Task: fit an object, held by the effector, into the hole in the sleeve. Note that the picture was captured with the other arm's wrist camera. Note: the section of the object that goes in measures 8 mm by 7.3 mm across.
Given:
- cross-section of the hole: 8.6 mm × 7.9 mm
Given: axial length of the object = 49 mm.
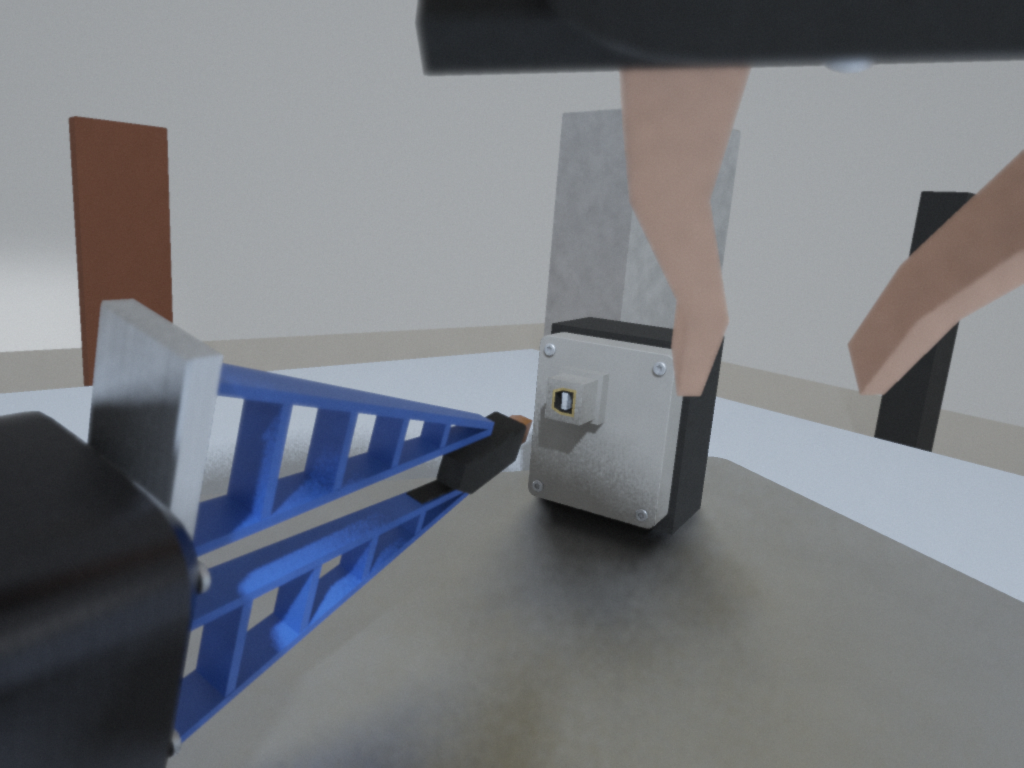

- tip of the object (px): [519, 426]
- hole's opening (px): [563, 401]
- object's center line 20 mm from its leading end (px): [494, 443]
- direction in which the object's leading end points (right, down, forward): [0.41, -0.22, 0.89]
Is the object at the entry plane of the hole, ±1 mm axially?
no
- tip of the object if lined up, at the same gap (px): [506, 422]
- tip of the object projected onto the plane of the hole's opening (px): [575, 404]
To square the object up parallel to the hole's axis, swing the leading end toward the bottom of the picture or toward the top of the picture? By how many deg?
6 degrees down
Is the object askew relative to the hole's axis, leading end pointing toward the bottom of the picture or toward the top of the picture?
up
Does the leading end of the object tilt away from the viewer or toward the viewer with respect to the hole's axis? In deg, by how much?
6 degrees away
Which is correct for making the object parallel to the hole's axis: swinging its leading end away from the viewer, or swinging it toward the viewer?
toward
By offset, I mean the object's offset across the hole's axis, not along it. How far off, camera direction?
4.4 mm too close to the camera.
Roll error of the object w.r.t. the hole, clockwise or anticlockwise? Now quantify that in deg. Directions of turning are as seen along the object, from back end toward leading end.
14 degrees clockwise
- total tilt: 8 degrees
